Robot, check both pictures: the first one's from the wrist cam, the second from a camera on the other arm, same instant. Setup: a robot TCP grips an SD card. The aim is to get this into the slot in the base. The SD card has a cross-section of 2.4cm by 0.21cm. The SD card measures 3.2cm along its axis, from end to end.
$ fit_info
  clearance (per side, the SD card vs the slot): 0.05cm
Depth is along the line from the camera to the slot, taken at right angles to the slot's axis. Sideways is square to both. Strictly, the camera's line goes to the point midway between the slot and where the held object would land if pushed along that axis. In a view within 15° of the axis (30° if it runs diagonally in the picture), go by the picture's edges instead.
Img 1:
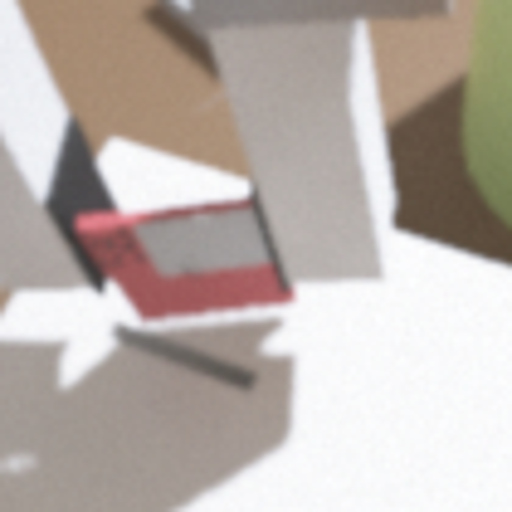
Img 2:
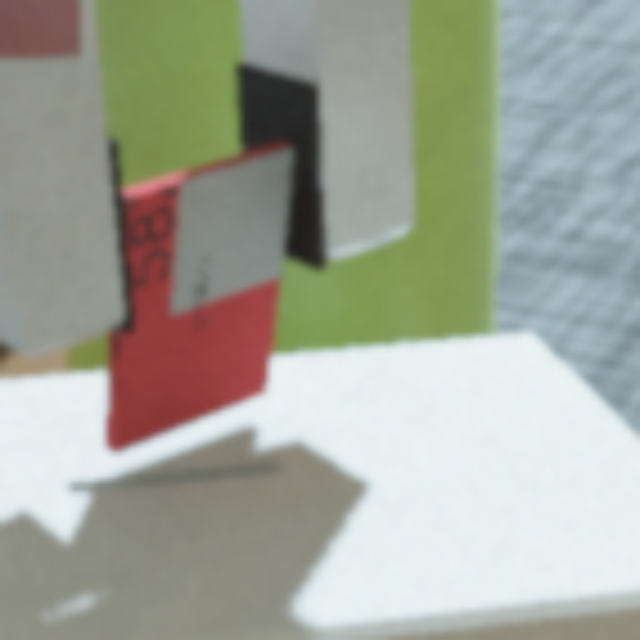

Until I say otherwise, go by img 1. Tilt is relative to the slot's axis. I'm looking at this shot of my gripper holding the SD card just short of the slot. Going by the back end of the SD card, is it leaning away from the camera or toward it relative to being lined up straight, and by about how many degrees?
Toward the camera, 5.8°
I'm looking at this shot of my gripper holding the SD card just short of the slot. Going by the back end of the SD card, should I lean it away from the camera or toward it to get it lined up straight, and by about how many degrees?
Away from the camera, 5.8°
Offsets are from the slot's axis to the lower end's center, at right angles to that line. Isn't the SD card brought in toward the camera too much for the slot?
No
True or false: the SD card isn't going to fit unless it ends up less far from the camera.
True
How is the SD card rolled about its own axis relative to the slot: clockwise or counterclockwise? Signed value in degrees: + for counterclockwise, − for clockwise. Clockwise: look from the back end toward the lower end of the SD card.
28.2
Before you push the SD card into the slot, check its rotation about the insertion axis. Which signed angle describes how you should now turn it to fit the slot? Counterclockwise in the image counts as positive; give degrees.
-28.2°
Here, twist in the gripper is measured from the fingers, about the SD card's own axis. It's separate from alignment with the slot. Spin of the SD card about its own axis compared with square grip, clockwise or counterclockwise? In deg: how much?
counterclockwise, 7.1°
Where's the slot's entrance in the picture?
(179, 354)
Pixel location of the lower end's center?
(219, 308)
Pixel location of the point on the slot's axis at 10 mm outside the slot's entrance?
(165, 323)
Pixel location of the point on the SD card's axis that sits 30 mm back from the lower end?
(173, 219)
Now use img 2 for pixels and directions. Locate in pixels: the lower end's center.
(187, 421)
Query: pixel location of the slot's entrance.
(175, 477)
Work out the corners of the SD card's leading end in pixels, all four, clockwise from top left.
(102, 449), (256, 388), (268, 395), (114, 457)
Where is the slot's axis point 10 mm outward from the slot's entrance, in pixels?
(175, 397)
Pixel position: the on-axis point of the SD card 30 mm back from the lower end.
(206, 185)
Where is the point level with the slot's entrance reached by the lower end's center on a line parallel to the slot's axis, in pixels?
(187, 444)
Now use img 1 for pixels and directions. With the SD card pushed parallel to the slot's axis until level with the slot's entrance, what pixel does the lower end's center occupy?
(222, 317)
